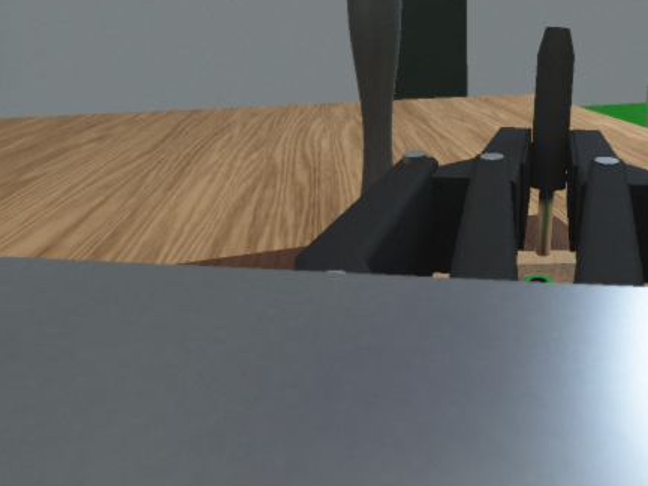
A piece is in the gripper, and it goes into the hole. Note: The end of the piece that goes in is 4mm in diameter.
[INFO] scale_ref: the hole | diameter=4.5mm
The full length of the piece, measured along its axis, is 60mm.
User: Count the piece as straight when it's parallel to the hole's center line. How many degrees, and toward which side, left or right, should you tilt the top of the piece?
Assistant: 3.3 degrees, left
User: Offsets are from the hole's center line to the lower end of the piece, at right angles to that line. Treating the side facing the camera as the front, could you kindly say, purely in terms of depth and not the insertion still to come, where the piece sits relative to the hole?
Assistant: Behind it
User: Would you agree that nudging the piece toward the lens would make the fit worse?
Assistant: No
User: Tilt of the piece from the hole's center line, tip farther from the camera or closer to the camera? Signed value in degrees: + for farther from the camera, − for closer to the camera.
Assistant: -5.6
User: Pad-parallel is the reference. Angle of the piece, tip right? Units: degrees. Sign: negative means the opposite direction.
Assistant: -2.4
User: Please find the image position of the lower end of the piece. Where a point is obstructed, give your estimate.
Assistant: (542, 254)
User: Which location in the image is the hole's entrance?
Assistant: (538, 281)
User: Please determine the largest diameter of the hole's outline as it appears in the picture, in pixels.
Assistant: 18 px
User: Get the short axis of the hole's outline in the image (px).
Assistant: 9 px
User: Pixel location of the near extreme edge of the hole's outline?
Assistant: (538, 286)
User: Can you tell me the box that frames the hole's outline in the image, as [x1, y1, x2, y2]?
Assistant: [529, 277, 547, 286]
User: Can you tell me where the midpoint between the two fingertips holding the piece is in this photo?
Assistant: (549, 163)
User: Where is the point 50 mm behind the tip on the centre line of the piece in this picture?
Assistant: (555, 65)
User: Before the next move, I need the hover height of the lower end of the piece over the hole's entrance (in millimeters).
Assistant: 4.9 mm
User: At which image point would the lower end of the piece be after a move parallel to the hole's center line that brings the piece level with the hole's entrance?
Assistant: (542, 272)
